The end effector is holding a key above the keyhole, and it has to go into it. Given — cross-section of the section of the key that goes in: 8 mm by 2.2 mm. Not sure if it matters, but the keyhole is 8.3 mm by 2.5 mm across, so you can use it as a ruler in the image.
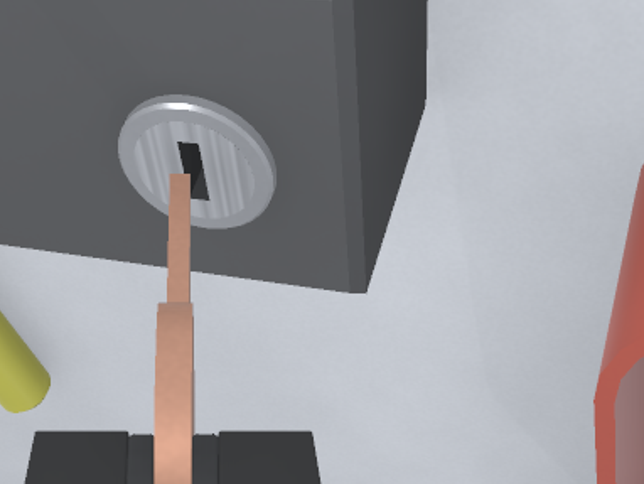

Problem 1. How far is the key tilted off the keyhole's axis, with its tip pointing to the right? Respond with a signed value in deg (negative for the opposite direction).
-15
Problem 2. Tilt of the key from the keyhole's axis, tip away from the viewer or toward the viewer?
away
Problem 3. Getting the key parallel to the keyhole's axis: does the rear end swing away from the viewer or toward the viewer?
away
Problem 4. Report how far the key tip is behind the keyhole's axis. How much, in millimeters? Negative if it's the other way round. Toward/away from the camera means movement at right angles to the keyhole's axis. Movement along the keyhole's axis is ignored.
0.4
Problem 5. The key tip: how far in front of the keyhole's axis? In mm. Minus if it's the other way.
-0.4
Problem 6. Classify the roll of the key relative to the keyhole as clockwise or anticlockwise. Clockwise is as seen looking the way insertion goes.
clockwise
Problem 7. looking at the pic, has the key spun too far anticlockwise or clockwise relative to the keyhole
clockwise
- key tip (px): (180, 183)
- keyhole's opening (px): (193, 171)
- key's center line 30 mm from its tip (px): (177, 398)
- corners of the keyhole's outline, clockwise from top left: (177, 141), (198, 143), (209, 200), (189, 198)
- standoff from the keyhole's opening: 1.9 mm
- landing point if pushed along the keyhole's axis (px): (186, 170)
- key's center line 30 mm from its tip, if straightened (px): (89, 401)
